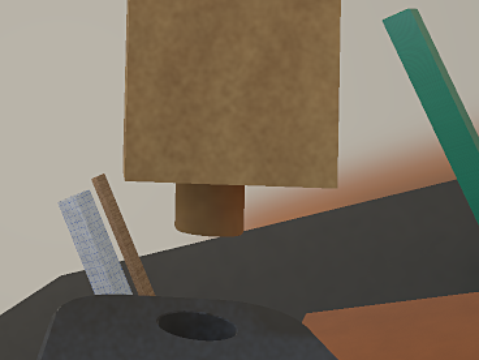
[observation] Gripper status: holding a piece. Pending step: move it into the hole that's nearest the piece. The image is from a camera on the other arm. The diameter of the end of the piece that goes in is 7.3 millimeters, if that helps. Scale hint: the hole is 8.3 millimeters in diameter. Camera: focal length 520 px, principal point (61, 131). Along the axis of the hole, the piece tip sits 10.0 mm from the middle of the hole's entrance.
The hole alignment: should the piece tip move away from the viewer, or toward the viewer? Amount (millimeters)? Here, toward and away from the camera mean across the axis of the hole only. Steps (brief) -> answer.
Leading end at (208, 231), hole at (196, 324)
Gap along the axis ≈ 10.0 mm
Pushed straight in, it lands at (206, 321)
Its miss has a component of 4.4 px away from the viewer
Scale that way ≈ 3.26 px/mm
Offset = 4.4 / 3.26 = 1.3 mm
So: 1.3 mm toward
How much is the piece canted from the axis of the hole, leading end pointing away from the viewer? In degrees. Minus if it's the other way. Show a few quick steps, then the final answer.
If it were straight, the piece would be seen about 80° from end-on
It's seen about 81° from end-on
Its rear end leans 81 - 80 = 1° away from the viewer, so its leading end points toward the viewer
So: -1
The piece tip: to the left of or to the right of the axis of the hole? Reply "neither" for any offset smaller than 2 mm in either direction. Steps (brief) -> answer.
Leading end at (208, 231), hole at (196, 324)
Gap along the axis ≈ 10.0 mm
Pushed straight in, it lands at (206, 321)
Its miss has a component of 10.0 px to the right
Scale that way ≈ 9.55 px/mm
Offset = 10.0 / 9.55 = 1.0 mm
So: neither
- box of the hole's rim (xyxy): [157, 311, 236, 340]
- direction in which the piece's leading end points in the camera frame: [-0.03, 1.00, -0.02]
